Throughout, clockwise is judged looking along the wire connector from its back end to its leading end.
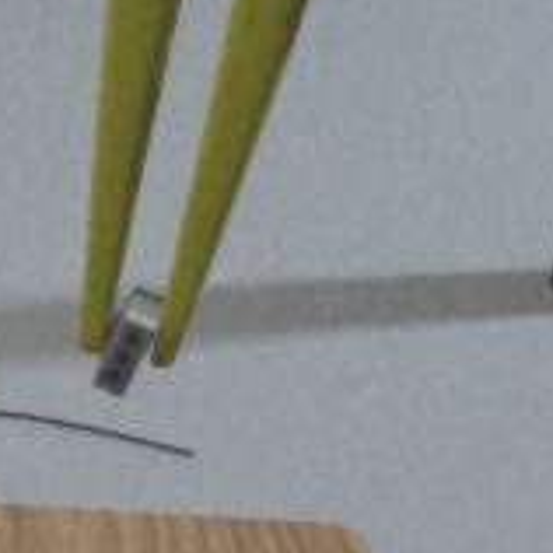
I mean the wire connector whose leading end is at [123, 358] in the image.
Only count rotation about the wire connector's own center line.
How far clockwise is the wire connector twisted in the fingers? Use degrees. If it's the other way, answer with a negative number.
-14
